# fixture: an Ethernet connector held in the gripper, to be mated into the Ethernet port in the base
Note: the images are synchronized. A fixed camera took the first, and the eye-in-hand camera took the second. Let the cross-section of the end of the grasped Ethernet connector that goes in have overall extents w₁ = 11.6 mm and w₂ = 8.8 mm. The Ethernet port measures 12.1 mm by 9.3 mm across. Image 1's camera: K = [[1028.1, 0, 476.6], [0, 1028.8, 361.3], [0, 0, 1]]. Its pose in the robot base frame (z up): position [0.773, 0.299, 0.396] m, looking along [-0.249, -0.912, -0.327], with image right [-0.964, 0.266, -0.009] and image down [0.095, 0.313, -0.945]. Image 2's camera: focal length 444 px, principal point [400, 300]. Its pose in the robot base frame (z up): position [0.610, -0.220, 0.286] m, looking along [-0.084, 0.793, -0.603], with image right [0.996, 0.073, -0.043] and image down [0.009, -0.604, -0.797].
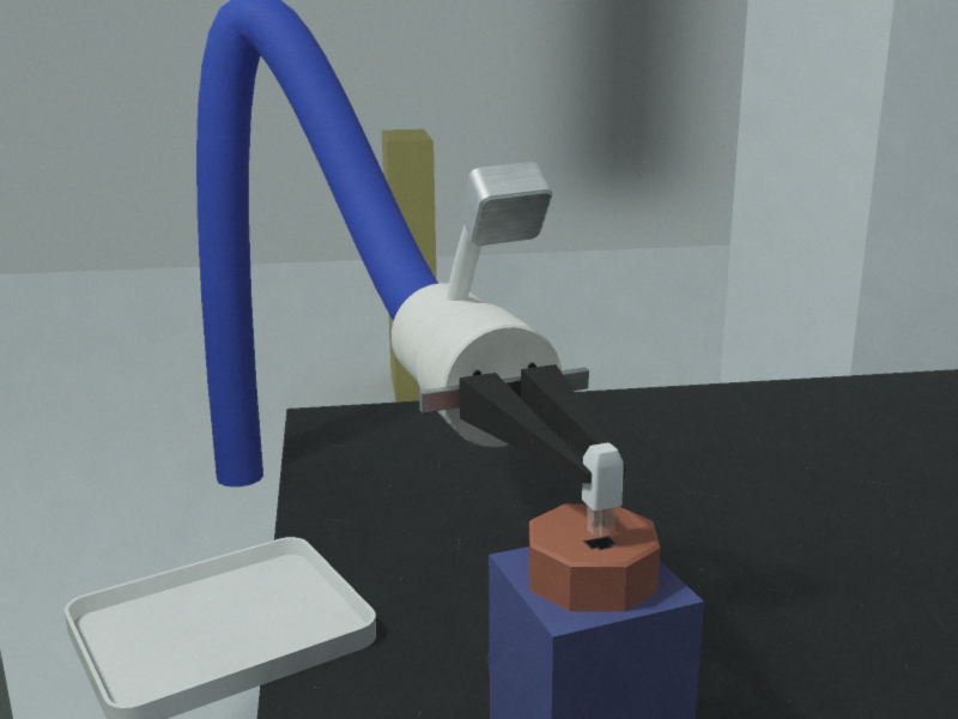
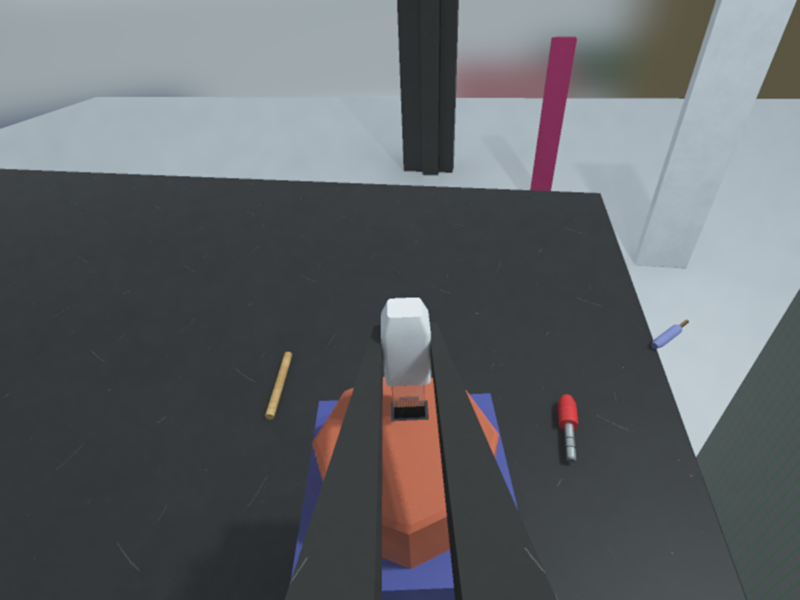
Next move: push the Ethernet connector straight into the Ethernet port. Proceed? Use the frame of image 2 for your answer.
Yes. It's lined up and straight, so guide it straight in.
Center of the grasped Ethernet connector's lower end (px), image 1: [600, 531]
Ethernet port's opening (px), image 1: [600, 542]
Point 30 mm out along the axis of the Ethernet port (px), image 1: [601, 486]
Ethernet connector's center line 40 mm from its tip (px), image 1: [603, 455]
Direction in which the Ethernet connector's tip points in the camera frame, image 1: [0.01, 0.94, 0.33]
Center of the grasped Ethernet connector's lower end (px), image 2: [408, 399]
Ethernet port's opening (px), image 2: [409, 410]
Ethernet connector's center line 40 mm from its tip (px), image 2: [404, 316]
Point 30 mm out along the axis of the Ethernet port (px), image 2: [406, 353]
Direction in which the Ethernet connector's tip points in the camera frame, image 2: [0.04, 0.80, 0.60]
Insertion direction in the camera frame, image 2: [0.04, 0.80, 0.60]
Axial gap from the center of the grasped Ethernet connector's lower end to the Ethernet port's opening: 6.2 mm
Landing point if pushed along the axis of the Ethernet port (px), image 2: [409, 410]
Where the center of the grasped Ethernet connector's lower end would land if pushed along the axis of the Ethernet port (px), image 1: [600, 542]
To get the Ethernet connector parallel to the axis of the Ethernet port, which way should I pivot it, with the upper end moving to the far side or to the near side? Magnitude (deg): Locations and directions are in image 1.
0 degrees
